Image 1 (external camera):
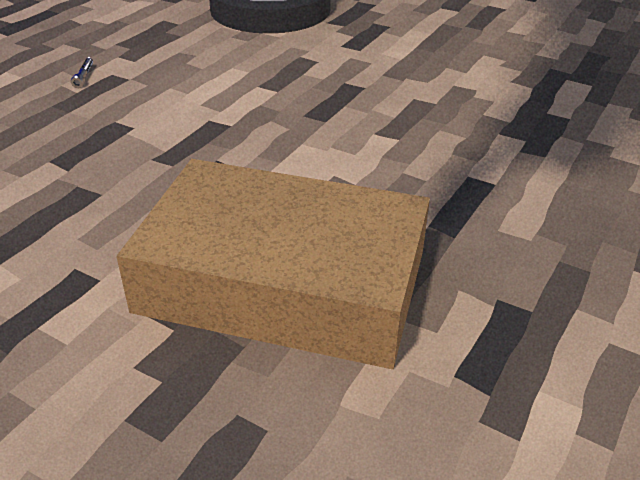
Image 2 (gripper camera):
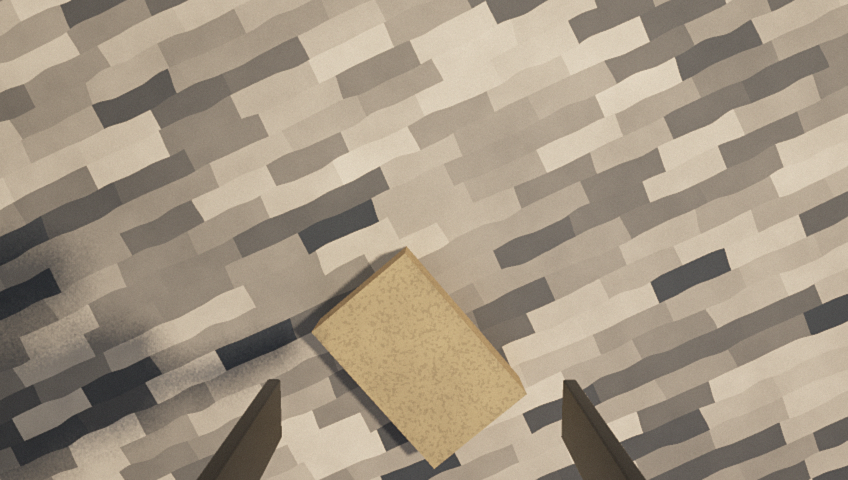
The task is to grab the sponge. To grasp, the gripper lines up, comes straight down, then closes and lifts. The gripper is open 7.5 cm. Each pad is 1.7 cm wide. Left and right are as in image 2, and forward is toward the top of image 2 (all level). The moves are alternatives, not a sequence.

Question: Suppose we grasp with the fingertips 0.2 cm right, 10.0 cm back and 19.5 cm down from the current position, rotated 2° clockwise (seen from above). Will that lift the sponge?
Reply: No

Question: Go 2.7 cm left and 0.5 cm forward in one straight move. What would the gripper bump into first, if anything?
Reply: Nothing
